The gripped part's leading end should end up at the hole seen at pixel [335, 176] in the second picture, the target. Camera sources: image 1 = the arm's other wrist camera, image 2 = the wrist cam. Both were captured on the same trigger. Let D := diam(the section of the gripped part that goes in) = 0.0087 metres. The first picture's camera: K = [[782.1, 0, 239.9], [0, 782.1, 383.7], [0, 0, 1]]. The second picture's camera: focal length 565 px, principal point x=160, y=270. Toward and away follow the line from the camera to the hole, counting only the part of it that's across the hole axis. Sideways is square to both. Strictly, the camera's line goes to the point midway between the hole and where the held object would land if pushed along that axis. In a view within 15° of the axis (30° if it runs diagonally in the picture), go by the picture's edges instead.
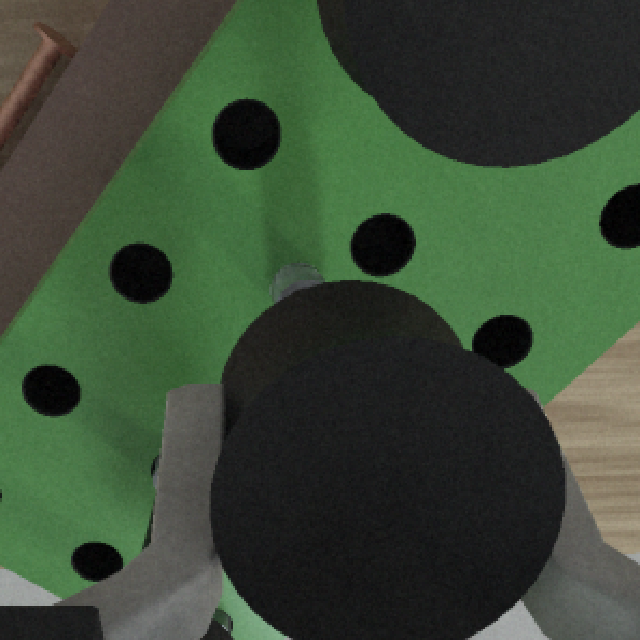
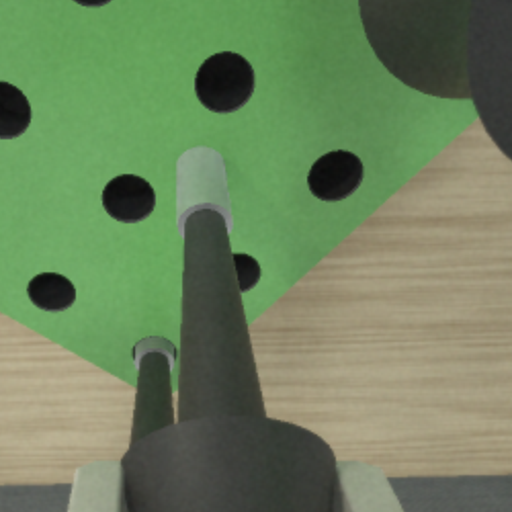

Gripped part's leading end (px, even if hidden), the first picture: x=297, y=289
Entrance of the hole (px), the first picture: x=141, y=273
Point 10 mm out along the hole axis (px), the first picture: x=133, y=297
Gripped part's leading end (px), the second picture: x=200, y=166
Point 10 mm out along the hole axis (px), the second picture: x=351, y=200
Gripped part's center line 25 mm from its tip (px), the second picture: x=208, y=261
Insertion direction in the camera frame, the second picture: [0.00, -0.54, 0.84]
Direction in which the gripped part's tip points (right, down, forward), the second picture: [0.00, -0.69, 0.72]
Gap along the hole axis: 0.9 mm
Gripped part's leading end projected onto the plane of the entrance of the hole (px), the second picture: x=199, y=164
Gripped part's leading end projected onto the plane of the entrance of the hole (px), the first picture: x=297, y=287
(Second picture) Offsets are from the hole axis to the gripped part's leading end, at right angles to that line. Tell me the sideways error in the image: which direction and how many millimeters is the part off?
Left, 21.3 mm
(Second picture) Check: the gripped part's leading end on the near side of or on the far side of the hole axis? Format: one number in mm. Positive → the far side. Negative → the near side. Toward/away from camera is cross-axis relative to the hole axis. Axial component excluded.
-12.9
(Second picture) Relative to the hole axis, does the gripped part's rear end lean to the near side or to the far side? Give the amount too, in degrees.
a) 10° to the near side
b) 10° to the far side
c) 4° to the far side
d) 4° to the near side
b
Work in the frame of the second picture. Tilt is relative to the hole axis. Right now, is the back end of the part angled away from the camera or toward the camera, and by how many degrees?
Away from the camera, 10 degrees
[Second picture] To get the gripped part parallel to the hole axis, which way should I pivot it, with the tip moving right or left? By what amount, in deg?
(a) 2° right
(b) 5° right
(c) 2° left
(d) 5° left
d
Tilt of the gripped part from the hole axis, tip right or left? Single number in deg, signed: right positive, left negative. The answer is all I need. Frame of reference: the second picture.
5
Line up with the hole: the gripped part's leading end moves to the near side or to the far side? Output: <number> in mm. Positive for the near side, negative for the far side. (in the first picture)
0.4
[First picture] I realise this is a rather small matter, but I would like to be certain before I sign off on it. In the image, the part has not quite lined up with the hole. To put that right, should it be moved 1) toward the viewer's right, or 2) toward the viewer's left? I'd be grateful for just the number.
2
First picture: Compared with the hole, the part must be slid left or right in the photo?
Left
